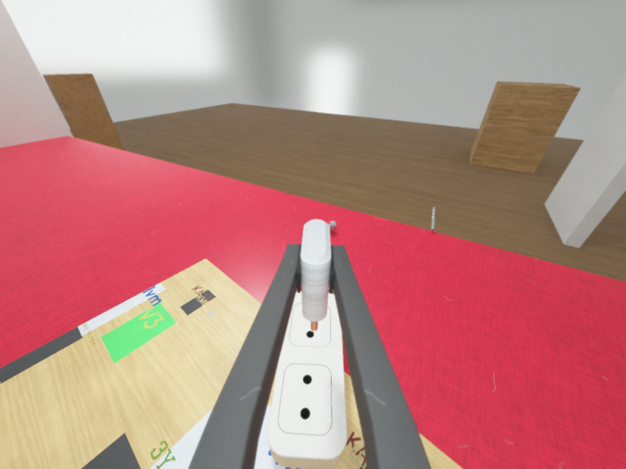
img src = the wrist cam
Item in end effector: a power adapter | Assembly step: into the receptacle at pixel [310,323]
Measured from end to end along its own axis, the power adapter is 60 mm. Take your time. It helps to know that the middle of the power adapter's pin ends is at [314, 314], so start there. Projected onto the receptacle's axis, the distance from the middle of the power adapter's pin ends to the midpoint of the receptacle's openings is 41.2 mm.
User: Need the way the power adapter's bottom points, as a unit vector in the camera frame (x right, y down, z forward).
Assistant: [-0.01, 0.82, 0.58]
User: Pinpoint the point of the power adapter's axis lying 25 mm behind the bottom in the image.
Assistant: [315, 286]
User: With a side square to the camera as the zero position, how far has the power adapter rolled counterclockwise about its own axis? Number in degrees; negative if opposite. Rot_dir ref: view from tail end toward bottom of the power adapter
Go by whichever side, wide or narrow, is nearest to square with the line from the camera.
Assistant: 0
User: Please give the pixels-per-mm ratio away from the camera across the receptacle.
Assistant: 1.1
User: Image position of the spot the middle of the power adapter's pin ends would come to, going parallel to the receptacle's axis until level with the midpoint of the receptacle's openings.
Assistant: [313, 351]
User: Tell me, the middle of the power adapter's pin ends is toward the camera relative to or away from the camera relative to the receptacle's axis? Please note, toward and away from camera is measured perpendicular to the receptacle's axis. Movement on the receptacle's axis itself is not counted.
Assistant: Toward
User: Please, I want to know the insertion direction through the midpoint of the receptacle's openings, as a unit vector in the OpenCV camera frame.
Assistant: [-0.01, 0.82, 0.58]
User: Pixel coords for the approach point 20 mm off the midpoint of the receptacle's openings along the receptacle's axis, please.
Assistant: [311, 307]
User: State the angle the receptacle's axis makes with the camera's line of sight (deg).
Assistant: 35°
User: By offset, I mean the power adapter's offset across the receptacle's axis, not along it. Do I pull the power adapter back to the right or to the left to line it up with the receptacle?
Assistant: left
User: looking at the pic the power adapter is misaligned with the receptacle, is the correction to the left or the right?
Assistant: to the left
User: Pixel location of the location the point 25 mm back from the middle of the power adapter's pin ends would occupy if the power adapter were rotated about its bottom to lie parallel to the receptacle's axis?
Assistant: [315, 286]
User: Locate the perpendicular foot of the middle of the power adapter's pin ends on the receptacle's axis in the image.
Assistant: [311, 287]
